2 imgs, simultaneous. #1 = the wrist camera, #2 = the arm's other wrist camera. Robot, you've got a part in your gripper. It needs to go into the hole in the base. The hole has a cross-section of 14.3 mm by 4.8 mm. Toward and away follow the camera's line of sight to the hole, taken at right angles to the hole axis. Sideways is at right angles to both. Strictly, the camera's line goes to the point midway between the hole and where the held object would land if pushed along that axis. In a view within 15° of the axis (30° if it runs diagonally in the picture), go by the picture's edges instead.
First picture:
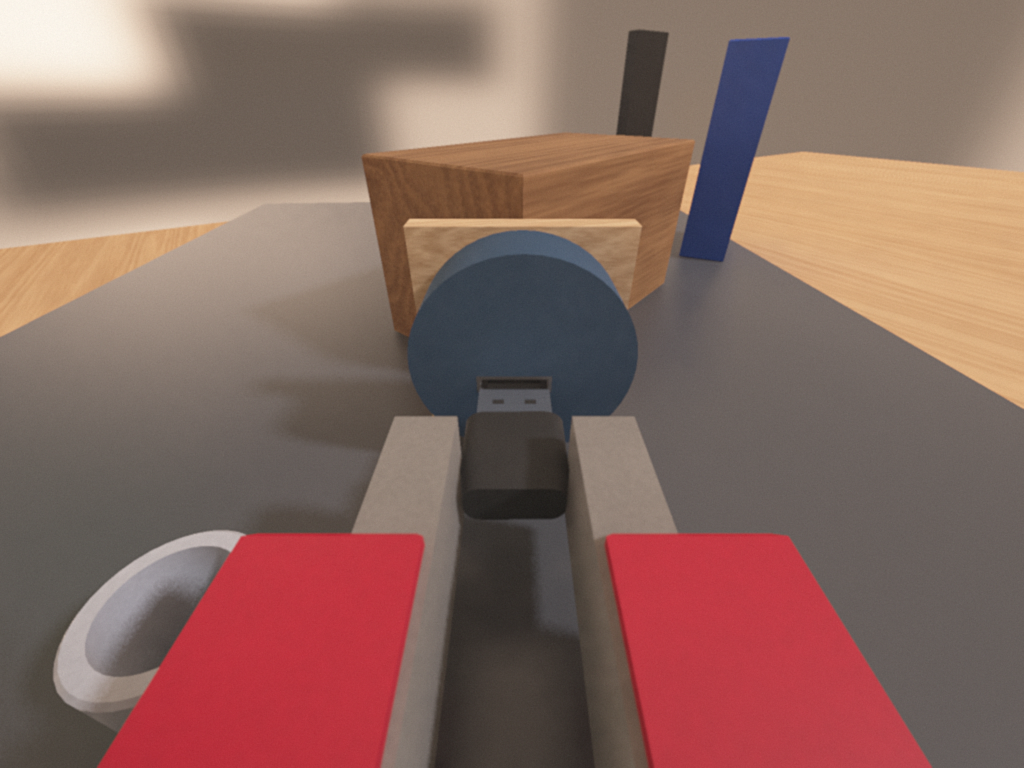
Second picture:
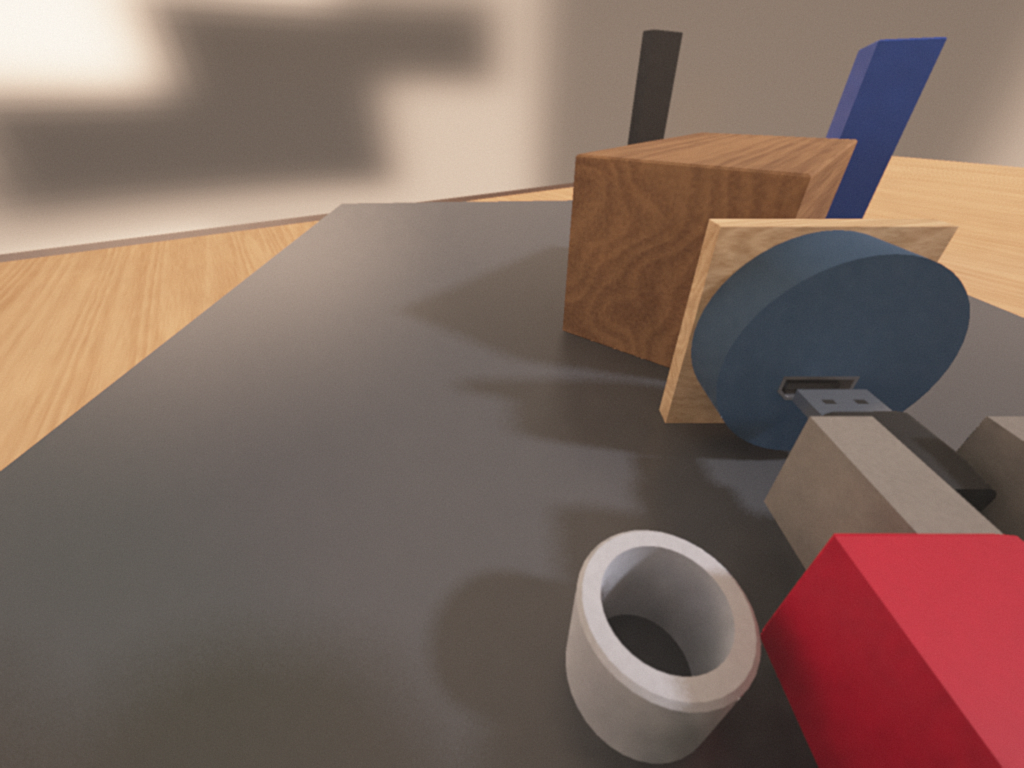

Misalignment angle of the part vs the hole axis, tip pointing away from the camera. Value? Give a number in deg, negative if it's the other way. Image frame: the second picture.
0

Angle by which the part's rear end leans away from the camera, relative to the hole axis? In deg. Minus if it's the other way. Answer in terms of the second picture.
0
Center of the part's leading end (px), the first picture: (514, 397)
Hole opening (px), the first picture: (514, 388)
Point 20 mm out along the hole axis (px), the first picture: (514, 456)
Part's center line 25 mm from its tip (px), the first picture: (514, 495)
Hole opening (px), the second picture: (815, 388)
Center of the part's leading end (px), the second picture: (826, 397)
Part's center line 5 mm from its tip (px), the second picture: (842, 413)
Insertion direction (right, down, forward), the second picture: [0.00, -0.58, 0.81]
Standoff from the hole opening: 3 mm
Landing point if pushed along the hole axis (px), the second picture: (816, 387)
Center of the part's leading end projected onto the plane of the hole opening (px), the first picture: (514, 387)
